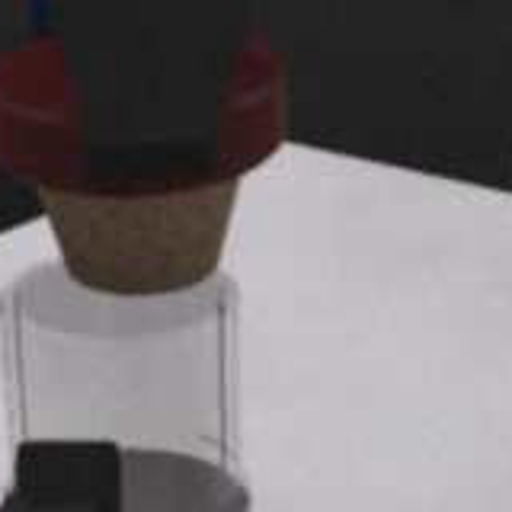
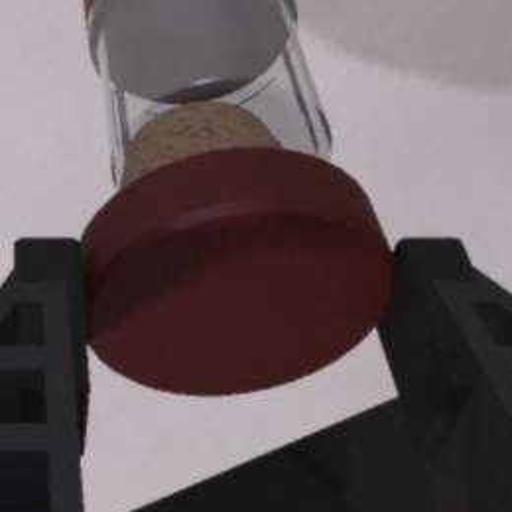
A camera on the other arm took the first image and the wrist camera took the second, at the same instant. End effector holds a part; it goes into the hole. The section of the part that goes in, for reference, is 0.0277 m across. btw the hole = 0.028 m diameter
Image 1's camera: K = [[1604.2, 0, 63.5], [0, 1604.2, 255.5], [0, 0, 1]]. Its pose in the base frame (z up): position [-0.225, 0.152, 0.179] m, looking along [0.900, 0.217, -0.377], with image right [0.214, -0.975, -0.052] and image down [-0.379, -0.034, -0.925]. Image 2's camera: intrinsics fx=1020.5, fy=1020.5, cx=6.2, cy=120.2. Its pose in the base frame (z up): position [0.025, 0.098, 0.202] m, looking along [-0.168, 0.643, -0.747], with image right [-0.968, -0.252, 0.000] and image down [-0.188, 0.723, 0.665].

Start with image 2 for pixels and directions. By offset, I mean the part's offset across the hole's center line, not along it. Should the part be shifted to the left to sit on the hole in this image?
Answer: No
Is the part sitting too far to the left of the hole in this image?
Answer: Yes
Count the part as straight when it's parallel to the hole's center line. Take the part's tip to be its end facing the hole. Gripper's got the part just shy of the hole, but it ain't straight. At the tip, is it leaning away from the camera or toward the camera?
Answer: Toward
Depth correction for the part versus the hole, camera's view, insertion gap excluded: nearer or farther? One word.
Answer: farther
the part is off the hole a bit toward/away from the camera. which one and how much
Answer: toward, 4.8 mm
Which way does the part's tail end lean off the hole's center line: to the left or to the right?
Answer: right
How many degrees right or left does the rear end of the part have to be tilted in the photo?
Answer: 3° left.
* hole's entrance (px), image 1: x=118, y=292
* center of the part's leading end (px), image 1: x=142, y=261
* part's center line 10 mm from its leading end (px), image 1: x=139, y=193
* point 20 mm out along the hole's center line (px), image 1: x=111, y=150
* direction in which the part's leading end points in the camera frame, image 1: [0.06, 0.90, 0.42]
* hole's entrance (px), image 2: x=220, y=162
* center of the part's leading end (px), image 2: x=197, y=155
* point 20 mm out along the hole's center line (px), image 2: x=244, y=267
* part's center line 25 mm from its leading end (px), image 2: x=234, y=295
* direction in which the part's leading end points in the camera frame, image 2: [-0.05, -0.67, 0.74]
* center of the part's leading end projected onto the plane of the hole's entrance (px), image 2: x=194, y=144
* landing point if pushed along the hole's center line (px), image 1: x=143, y=278
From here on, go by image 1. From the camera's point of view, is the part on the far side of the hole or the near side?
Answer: The far side
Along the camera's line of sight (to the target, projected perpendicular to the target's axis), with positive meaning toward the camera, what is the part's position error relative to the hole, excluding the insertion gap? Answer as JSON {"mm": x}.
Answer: {"mm": -4.5}
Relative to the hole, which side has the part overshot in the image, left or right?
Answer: Right
